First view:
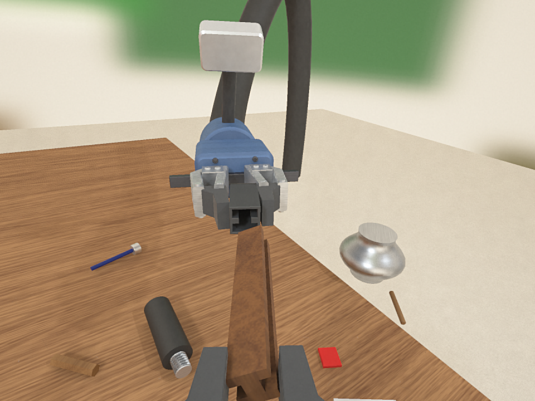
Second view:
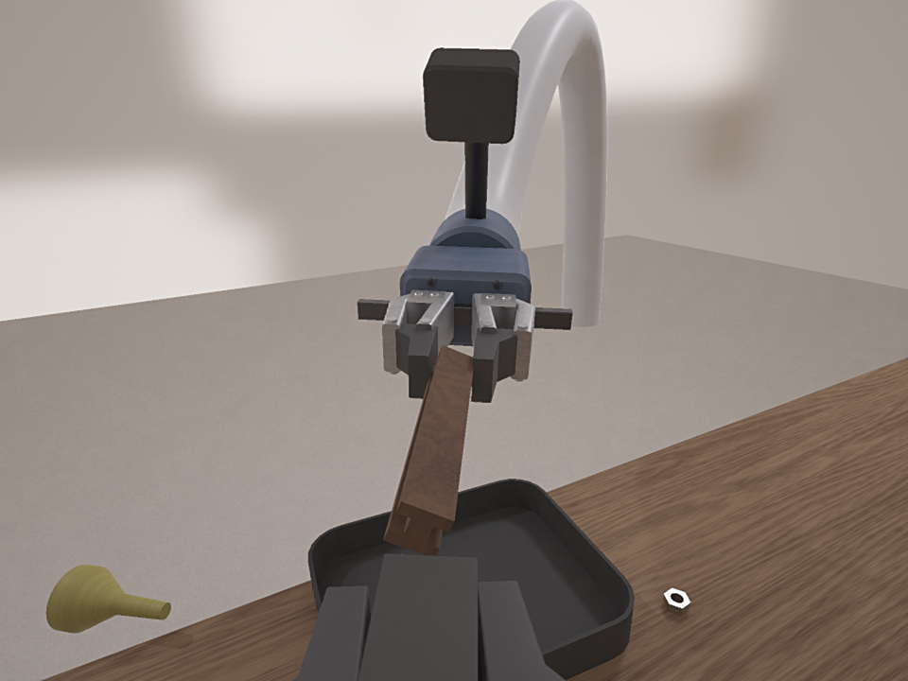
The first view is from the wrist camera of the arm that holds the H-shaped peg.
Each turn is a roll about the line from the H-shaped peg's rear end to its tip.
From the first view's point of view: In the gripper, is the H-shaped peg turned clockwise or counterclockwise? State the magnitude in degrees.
counterclockwise, 21°

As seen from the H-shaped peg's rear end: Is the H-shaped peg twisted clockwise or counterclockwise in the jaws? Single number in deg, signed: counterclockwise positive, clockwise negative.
+21

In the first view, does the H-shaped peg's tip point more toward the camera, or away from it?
away

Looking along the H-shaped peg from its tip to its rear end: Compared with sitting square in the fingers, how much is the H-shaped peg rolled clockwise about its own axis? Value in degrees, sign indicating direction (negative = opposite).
+21
